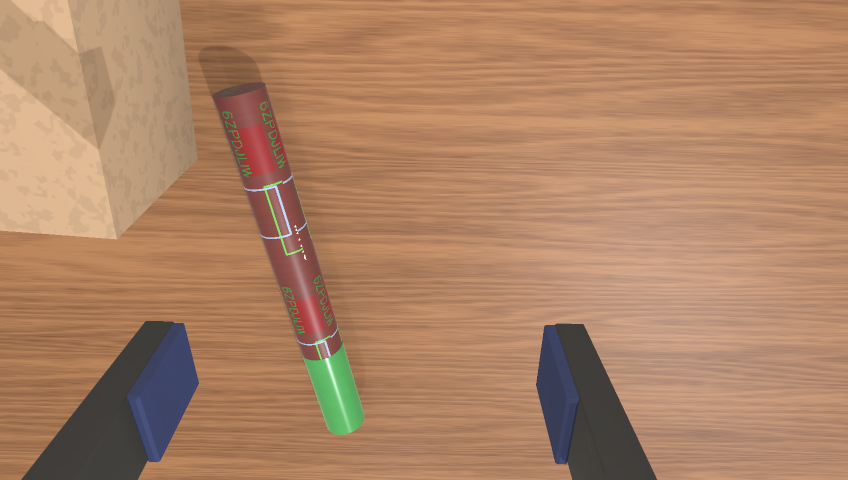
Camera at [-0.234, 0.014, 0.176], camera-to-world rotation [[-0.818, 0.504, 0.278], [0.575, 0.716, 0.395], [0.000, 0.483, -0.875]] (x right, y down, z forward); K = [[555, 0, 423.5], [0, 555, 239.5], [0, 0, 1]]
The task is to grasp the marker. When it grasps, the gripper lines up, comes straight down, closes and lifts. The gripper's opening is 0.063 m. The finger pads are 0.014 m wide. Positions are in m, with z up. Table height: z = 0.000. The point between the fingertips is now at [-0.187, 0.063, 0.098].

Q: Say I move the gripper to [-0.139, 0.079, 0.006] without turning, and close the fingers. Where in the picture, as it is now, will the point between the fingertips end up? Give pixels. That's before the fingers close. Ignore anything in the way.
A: [313, 272]

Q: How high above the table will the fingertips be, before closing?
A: 0.006 m

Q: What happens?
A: It's held firmly, and lifts cleanly.
